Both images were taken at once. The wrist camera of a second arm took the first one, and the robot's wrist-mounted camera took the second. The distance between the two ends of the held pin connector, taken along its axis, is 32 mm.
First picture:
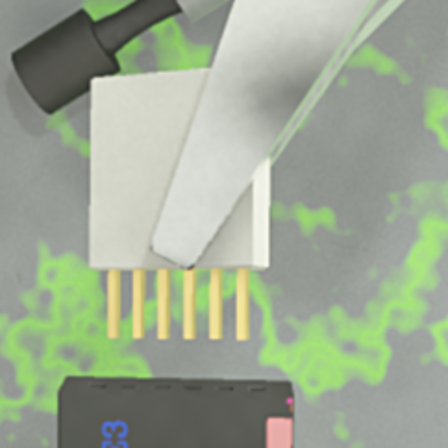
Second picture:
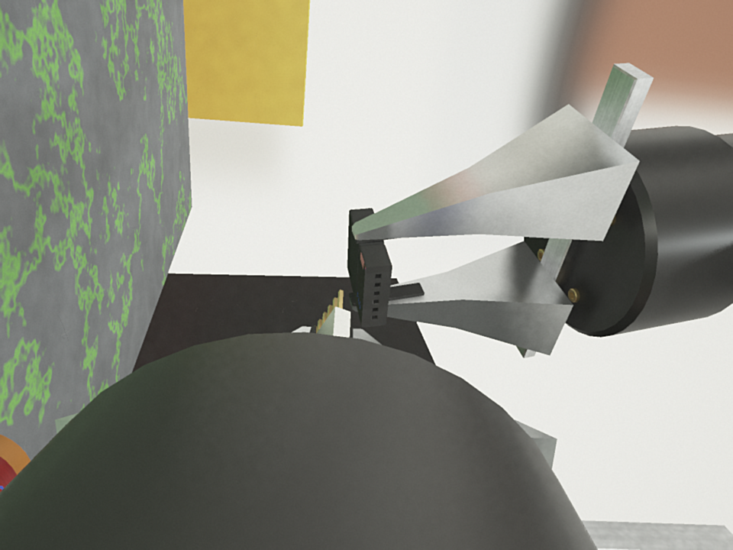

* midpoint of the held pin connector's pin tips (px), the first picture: (176, 338)
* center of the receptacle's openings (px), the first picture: (177, 386)
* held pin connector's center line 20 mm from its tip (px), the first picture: (178, 173)
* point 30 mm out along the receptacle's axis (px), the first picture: (180, 110)
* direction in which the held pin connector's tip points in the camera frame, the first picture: [-0.01, 1.00, 0.00]
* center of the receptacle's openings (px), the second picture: (376, 298)
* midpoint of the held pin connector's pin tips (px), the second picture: (327, 309)
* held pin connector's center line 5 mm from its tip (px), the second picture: (326, 322)
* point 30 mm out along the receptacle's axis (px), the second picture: (399, 379)
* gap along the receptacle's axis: 2.2 mm
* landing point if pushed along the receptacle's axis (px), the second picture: (326, 304)
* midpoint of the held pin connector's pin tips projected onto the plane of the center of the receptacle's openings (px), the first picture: (176, 356)

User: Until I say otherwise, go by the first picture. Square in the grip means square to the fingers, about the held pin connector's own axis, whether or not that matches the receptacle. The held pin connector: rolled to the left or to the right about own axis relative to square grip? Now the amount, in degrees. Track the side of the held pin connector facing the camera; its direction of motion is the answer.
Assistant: left, 25°

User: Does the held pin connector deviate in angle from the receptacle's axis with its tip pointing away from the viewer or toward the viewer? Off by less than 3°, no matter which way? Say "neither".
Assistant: toward

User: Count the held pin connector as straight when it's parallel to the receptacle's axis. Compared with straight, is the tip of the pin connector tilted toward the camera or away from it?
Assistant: The tip is tilted 11° toward the camera.

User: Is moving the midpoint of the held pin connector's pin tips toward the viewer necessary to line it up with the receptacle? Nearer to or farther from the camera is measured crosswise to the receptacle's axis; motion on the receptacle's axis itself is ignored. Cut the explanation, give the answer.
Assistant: yes

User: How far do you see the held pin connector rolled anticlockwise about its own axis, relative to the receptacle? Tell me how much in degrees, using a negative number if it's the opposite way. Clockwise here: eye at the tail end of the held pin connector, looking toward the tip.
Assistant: -25

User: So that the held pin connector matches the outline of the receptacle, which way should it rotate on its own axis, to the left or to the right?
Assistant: right
